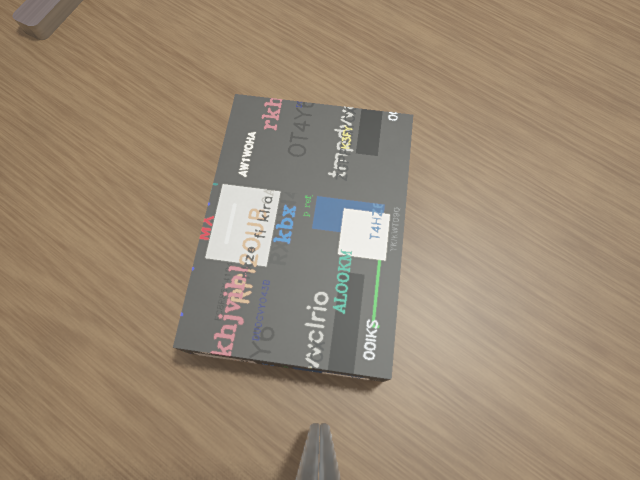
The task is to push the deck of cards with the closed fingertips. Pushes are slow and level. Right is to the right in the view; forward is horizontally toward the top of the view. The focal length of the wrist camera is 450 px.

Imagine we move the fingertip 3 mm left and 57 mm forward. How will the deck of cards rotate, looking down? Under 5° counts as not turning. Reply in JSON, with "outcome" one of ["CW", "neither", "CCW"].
{"outcome": "neither"}

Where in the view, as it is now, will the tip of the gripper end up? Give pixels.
(310, 251)

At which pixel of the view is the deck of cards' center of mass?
(305, 230)

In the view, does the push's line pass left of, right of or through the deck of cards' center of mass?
Through it
